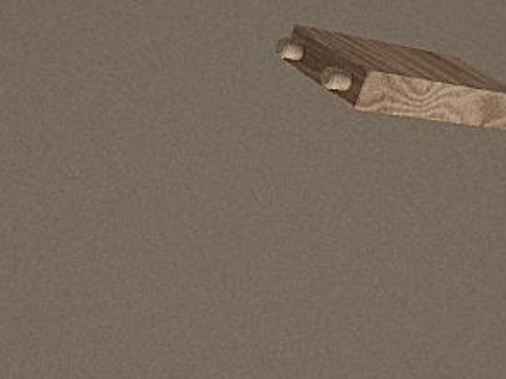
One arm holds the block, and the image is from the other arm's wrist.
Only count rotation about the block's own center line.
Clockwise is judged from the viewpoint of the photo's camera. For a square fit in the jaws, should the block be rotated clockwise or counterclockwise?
Counterclockwise
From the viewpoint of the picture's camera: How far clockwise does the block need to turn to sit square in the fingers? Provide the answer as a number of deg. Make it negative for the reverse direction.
-19.6
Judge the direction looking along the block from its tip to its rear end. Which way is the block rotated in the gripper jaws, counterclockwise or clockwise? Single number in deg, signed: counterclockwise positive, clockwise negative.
-19.6
